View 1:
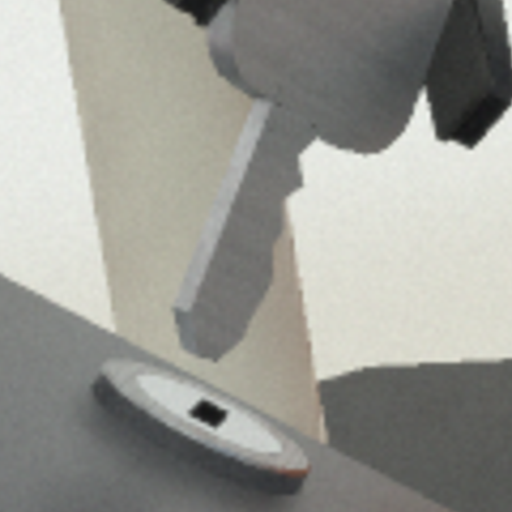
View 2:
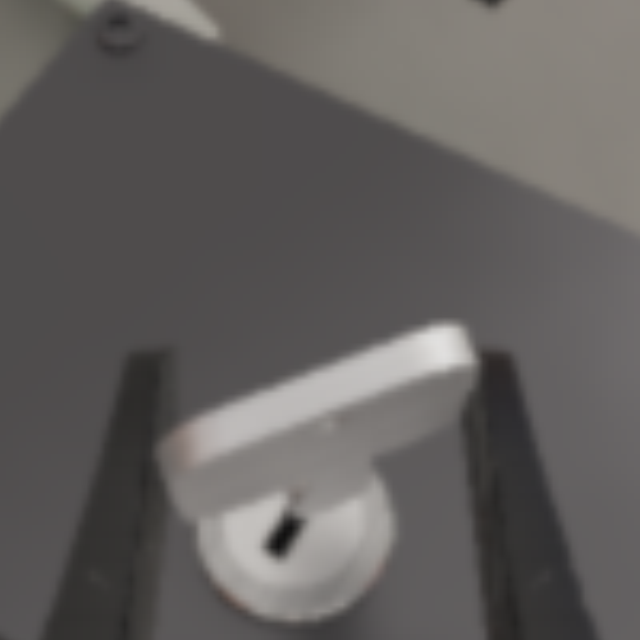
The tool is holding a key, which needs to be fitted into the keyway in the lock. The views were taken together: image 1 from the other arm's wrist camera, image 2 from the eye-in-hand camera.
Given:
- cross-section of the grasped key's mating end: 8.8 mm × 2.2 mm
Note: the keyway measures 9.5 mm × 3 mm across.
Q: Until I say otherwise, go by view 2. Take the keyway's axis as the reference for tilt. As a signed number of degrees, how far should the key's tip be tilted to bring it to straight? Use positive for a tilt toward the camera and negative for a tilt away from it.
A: +16.8°
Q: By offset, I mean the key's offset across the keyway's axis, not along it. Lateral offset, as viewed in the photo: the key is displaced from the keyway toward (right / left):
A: Right
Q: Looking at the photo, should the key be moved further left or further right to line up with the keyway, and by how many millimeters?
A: Further left, 4 mm
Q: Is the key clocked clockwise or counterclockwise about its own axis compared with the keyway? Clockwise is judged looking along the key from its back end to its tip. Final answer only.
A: clockwise
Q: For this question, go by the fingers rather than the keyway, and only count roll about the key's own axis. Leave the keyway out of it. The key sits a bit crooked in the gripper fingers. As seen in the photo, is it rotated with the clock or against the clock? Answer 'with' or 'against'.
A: against
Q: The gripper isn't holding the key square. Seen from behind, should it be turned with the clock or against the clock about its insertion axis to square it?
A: It should be turned with the clock.
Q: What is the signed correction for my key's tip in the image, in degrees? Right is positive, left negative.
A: -1.5°
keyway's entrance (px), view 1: x=209, y=413
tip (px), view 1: x=198, y=355
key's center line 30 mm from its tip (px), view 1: x=317, y=55
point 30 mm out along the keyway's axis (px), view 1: x=359, y=125
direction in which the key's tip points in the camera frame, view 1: [-0.35, 0.92, -0.18]
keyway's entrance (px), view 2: x=293, y=519
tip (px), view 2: x=327, y=500
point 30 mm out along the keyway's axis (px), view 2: x=291, y=376
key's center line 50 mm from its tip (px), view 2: x=316, y=396
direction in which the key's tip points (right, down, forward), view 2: [0.02, 0.44, 0.90]
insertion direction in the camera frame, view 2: [-0.01, 0.68, 0.73]
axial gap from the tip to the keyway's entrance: 5 mm
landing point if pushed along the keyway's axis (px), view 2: x=327, y=520
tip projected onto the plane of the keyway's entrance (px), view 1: x=175, y=400
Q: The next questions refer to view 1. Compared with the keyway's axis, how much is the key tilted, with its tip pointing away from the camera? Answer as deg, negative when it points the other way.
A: -15.8
